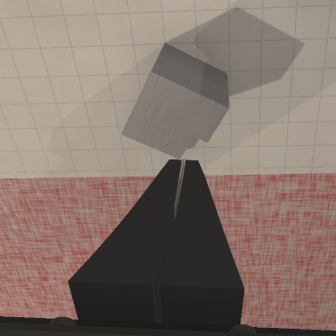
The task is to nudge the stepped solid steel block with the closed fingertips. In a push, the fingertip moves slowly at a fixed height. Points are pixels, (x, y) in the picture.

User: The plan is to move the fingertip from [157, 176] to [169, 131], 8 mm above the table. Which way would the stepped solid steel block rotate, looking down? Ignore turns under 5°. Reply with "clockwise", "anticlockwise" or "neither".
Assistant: neither
